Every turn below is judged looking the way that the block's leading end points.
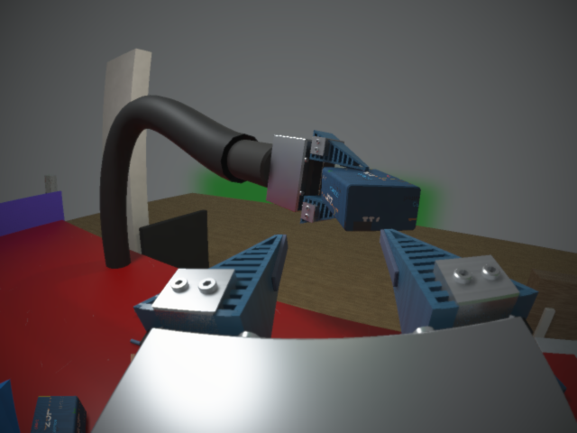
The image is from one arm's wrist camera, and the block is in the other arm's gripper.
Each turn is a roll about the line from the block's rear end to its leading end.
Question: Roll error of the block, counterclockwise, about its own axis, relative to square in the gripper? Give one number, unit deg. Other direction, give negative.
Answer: -7
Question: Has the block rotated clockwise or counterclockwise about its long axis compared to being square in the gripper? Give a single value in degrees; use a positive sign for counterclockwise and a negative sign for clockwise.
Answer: -7
